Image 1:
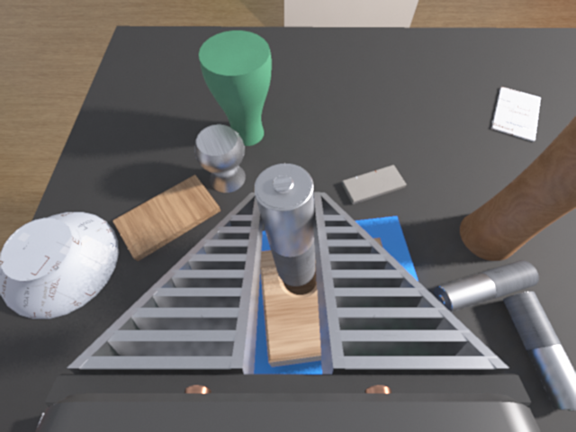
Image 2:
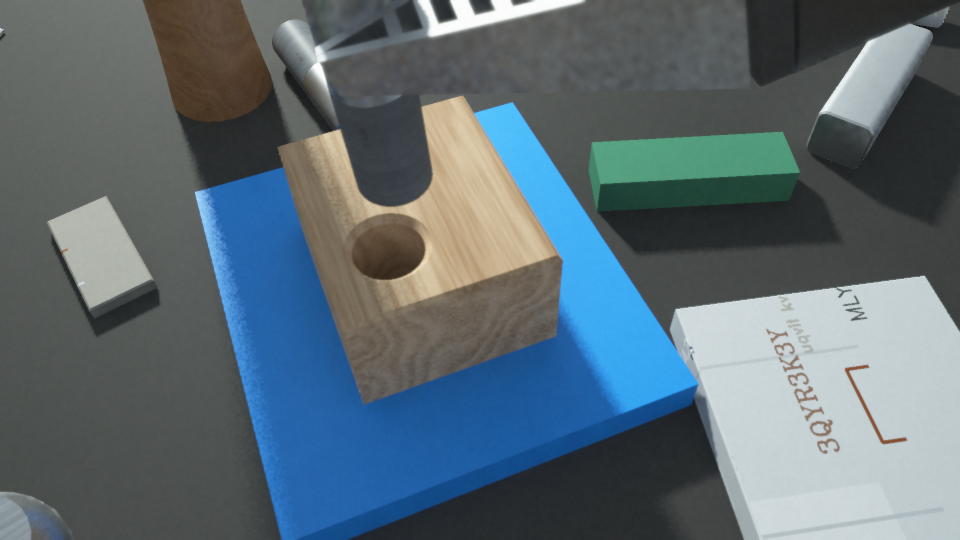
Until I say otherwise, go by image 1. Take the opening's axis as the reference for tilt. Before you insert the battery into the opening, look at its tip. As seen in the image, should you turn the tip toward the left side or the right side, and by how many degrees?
The left side, 5 degrees
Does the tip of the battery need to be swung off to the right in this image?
No.
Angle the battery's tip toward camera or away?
away
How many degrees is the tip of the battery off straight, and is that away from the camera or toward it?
3°, toward the camera
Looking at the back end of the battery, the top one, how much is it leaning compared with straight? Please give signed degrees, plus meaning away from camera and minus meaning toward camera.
+3°
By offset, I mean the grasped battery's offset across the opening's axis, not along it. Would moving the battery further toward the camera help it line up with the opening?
No
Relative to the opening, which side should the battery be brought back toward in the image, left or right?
Right
